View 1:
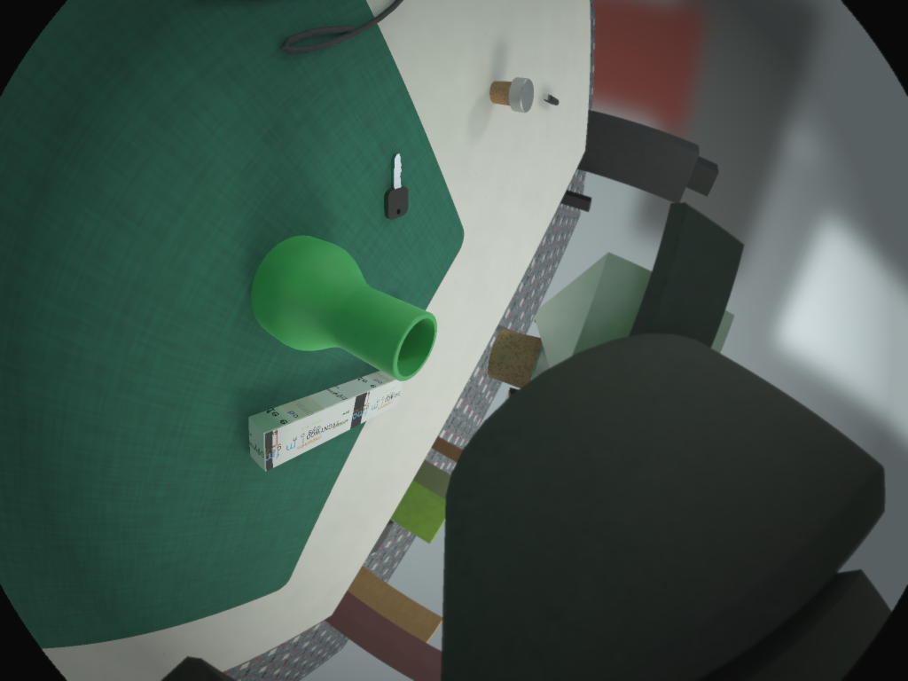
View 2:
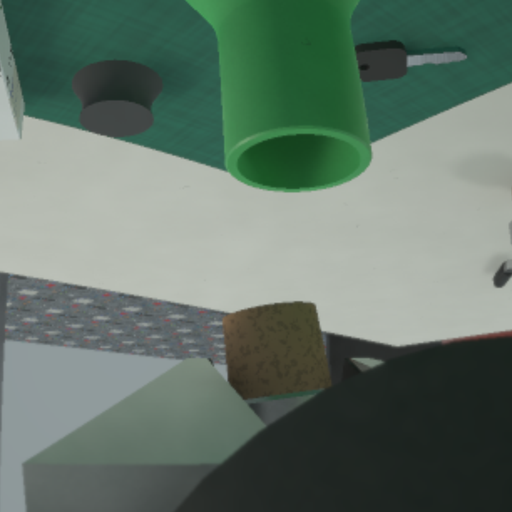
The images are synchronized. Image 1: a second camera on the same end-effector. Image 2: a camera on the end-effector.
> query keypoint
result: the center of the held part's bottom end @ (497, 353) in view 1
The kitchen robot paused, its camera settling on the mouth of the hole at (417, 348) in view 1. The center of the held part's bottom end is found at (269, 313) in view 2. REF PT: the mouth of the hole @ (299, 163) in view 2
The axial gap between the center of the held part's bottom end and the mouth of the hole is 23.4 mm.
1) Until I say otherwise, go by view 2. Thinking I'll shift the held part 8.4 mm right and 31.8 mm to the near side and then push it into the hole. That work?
Not yet. Swing the held part's rear end 7.1° left and 2.1° to the near side, pivoting on its leading end. Then make that move, and push it straight in.
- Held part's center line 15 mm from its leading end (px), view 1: (528, 362)
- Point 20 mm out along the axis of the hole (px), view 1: (460, 369)
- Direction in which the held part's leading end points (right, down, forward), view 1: [-0.88, -0.26, 0.39]
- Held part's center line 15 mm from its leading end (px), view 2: (278, 375)
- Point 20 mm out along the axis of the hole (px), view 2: (306, 259)
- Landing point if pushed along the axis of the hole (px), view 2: (265, 221)
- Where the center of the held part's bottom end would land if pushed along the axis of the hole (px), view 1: (454, 334)
